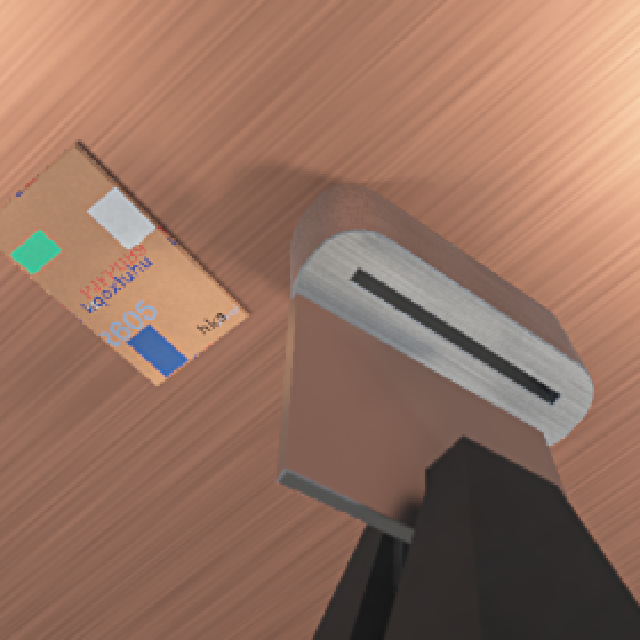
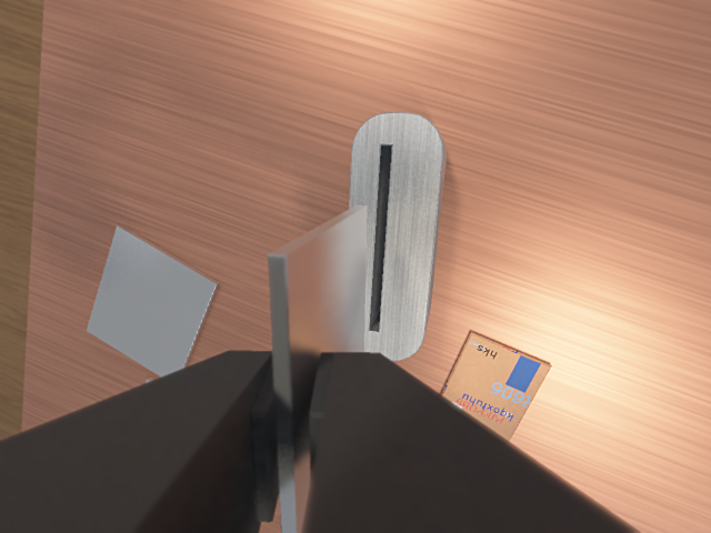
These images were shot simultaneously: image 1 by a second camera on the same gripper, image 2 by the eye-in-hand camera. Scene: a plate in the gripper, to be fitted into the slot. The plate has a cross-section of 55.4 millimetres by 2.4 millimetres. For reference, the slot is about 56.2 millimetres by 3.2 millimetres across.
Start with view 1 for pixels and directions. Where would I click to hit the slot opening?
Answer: (462,341)

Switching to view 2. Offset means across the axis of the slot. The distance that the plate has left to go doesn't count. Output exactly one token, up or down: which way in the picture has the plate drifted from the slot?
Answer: down

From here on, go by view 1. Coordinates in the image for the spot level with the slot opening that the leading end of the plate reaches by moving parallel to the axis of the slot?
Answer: (408,311)

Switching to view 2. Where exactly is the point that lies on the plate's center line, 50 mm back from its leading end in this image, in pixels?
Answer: (284,452)

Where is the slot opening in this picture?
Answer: (379,244)

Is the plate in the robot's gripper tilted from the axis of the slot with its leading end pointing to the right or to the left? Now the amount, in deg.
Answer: Left, 1.1 deg

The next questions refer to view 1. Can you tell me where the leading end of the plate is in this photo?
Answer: (424,371)

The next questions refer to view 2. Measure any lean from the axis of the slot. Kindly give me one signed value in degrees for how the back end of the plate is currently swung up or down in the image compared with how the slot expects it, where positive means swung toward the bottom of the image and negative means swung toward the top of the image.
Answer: +1.7°

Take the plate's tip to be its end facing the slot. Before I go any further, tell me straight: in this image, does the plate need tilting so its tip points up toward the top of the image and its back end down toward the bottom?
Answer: No

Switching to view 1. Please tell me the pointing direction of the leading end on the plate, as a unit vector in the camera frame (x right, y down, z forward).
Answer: [-0.11, -0.53, 0.84]

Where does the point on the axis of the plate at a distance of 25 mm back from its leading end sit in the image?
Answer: (439,451)

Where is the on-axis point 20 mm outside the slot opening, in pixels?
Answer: (479,390)

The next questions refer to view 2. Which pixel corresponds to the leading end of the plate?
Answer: (360,316)

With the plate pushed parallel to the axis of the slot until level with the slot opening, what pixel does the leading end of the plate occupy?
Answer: (378,289)

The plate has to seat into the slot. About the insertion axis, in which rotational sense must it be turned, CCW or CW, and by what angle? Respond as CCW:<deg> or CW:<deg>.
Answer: CW:1.9

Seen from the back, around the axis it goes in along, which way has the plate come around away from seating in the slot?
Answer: Counterclockwise

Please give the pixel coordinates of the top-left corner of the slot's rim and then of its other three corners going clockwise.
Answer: (380,145), (391,145), (378,332), (368,331)
